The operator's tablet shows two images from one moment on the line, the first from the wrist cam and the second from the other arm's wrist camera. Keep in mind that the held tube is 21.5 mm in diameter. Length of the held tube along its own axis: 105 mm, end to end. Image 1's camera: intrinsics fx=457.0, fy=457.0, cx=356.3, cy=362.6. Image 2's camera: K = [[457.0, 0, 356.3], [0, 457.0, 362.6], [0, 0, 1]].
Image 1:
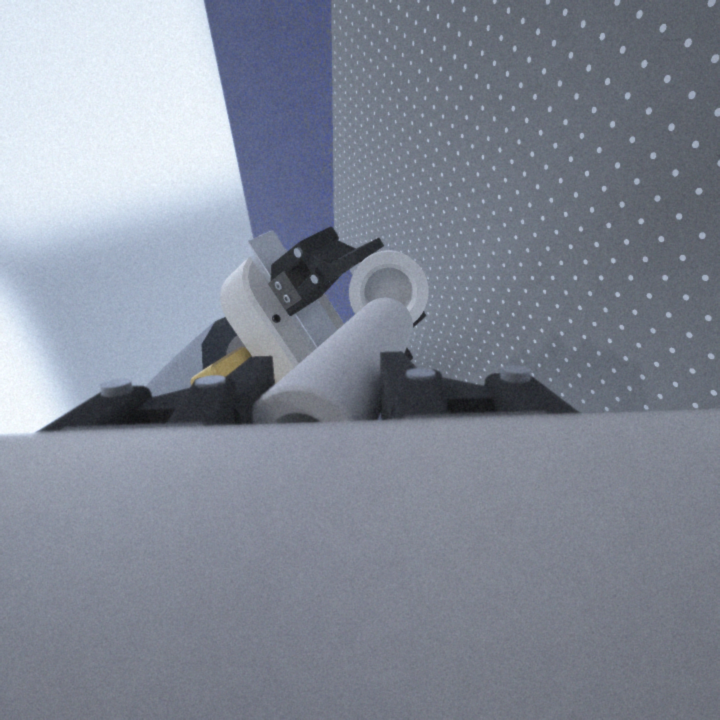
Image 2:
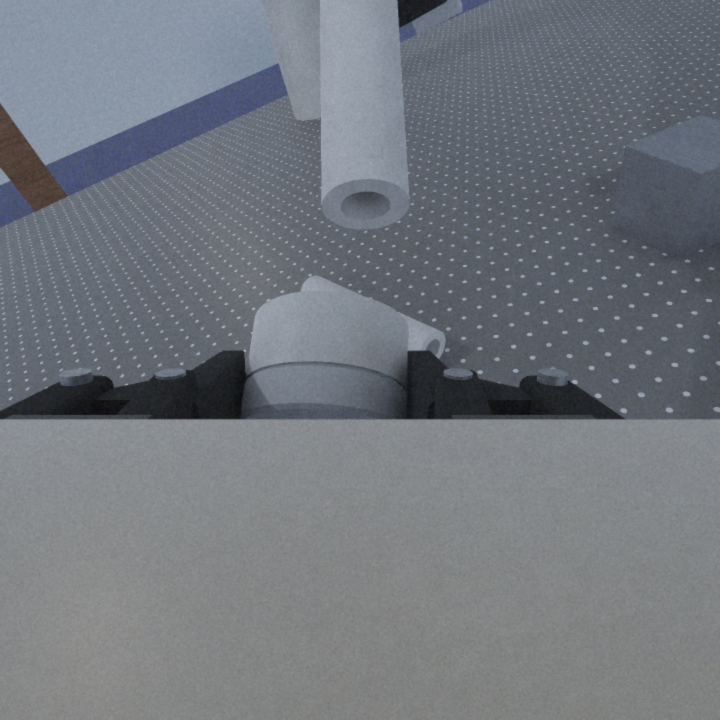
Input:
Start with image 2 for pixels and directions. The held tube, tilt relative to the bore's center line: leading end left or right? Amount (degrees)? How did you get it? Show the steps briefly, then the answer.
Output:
Leading end at (365, 206)
50 mm back along its center line: (359, 42)
If it were straight, that would be at (373, 66)
The difference has a component of 15.9 px left
At about 3.6 px/mm, that's 15.9 / 3.6 = 4.4 mm
Its rear end leans asin(4.4 / 50) = 5° that way, so its leading end points right
Final answer: 5 deg right
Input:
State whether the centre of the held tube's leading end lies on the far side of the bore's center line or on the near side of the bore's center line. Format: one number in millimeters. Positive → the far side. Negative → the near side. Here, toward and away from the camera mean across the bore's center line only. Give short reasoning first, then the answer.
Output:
Leading end at (365, 206), bore at (332, 330)
Gap along the axis ≈ 30.8 mm
Pushed straight in, it lands at (358, 318)
Its miss has a component of 13.2 px to the near side
Scale that way ≈ 1.96 px/mm
Offset = 13.2 / 1.96 = 6.7 mm
Final answer: -6.7
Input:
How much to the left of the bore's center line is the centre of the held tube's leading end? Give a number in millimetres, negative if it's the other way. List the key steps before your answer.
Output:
Leading end at (365, 206), bore at (332, 330)
Gap along the axis ≈ 30.8 mm
Pushed straight in, it lands at (358, 318)
Its miss has a component of 25.9 px right
Scale that way ≈ 4.41 px/mm
Offset = 25.9 / 4.41 = 5.9 mm
Final answer: -5.9
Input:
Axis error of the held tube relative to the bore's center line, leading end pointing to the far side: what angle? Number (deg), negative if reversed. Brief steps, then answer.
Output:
Leading end at (365, 206)
50 mm back along its center line: (359, 42)
If it were straight, that would be at (373, 66)
The difference has a component of 23.4 px to the near side
At about 3.58 px/mm, that's 23.4 / 3.58 = 6.5 mm
Its rear end leans asin(6.5 / 50) = 7° that way, so its leading end points to the far side
Final answer: 7
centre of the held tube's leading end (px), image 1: (385, 325)
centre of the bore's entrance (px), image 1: (388, 292)
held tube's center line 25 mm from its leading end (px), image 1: (374, 340)
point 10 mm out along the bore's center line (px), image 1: (389, 295)
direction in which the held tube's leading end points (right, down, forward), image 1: [0.20, -0.27, 0.94]
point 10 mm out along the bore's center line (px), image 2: (335, 292)
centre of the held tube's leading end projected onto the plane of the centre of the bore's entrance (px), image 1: (383, 311)
